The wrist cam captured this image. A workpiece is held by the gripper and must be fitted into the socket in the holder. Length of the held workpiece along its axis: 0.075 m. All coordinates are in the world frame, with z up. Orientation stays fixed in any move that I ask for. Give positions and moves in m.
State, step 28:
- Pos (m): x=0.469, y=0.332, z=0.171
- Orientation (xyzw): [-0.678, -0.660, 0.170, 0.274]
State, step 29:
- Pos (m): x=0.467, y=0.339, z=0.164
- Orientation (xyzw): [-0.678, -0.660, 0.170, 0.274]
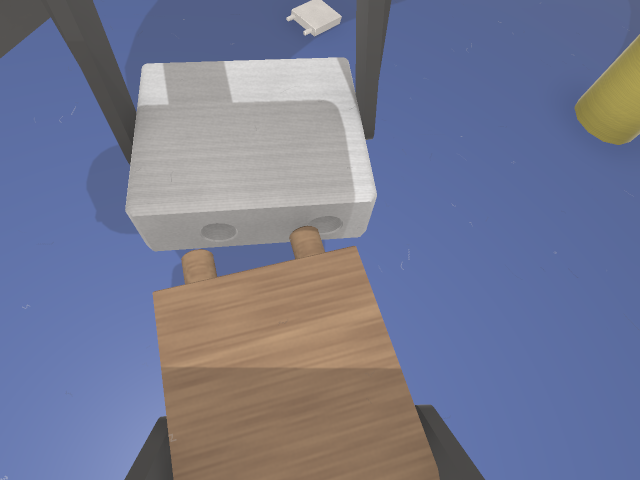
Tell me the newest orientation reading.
[-0.678, -0.660, 0.170, 0.274]

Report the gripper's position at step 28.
x=0.469, y=0.332, z=0.171
